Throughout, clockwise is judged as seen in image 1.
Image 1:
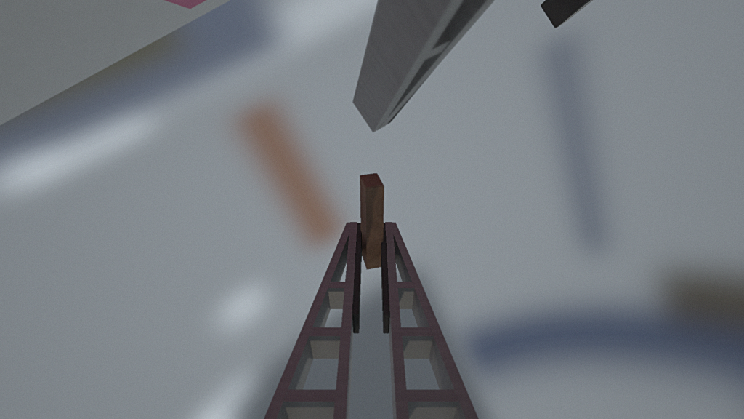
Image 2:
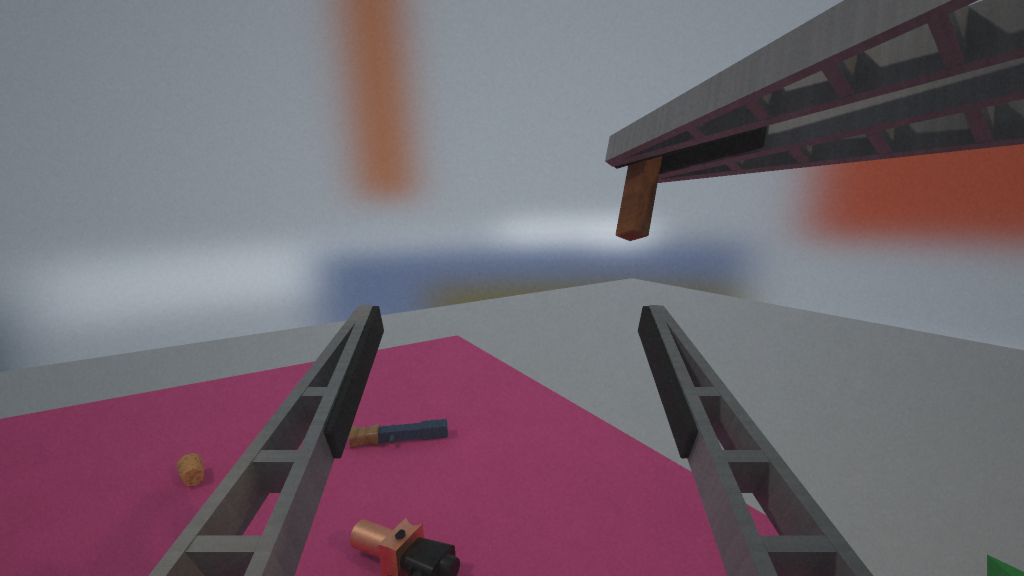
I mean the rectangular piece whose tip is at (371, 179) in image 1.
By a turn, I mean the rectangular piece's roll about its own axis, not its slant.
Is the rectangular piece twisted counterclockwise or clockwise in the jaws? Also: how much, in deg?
14.3° counterclockwise

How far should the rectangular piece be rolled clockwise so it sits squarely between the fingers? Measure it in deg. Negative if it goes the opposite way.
14.3

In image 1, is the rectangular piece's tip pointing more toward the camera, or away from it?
Toward
